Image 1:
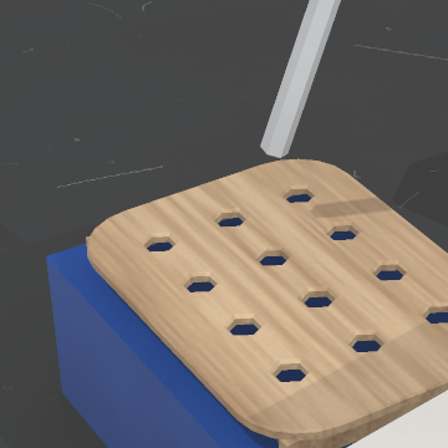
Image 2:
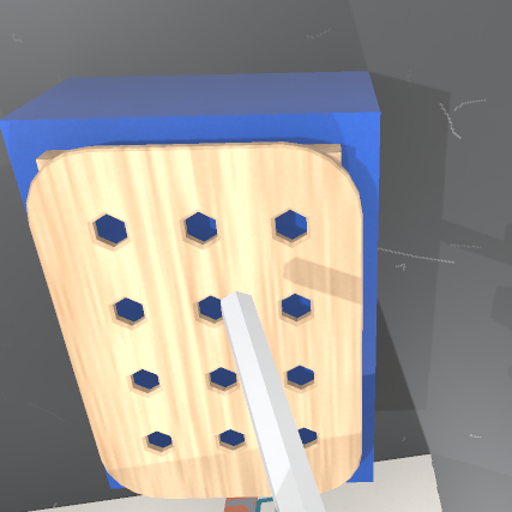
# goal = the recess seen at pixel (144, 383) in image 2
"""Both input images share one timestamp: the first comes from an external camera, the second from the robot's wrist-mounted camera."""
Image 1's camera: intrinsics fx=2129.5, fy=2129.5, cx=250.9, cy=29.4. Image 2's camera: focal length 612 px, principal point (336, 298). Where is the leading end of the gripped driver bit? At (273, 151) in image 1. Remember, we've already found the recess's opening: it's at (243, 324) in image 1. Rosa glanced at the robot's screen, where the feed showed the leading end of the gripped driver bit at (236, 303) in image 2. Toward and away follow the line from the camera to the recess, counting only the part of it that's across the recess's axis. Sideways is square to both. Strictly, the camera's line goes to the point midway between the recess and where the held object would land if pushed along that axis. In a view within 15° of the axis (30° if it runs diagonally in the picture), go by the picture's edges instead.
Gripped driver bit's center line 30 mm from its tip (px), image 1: (320, 15)
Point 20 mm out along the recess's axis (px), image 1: (237, 229)
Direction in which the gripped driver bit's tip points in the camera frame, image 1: [-0.28, 0.86, 0.43]
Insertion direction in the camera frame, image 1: [0.06, 0.89, 0.45]
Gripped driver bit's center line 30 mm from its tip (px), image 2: (285, 461)
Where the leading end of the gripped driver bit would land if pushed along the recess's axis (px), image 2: (246, 258)
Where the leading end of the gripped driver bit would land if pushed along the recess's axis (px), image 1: (277, 218)
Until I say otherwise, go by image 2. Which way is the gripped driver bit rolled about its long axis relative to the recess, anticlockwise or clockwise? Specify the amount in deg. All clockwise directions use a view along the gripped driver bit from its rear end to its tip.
Clockwise, 2°
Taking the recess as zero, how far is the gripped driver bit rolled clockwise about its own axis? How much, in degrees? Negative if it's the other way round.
2
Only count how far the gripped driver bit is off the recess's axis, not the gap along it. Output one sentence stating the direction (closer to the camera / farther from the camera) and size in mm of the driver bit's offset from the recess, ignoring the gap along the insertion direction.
The driver bit is 34 mm closer to the camera.
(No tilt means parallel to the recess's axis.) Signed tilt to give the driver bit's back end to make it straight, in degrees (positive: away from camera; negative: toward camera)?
-2°
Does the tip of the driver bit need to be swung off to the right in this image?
Yes.
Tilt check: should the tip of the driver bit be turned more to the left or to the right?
right
